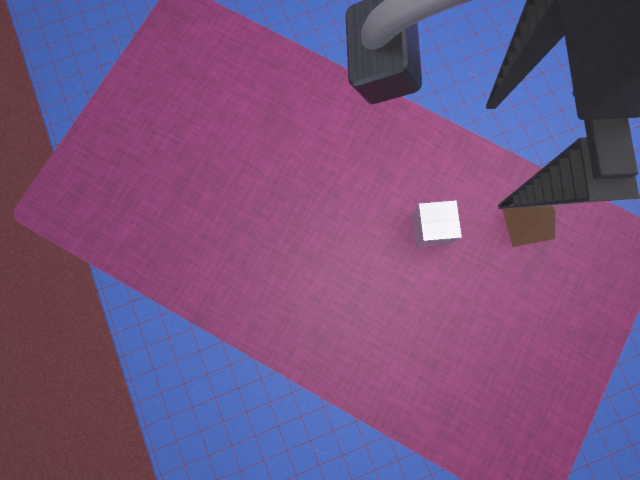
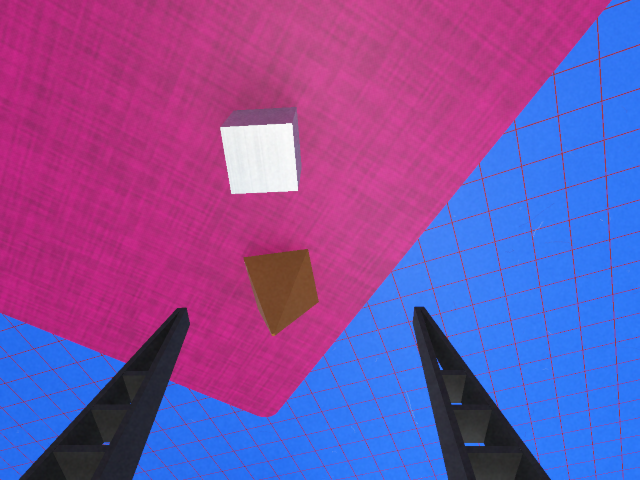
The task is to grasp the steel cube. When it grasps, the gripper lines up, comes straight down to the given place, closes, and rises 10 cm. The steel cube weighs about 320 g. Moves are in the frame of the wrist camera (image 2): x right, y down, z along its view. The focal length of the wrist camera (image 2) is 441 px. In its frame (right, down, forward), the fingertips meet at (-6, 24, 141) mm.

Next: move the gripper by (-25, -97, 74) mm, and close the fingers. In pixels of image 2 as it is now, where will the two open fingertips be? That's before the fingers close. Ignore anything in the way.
(181, 91) and (328, 89)

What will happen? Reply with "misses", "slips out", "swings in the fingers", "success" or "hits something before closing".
misses
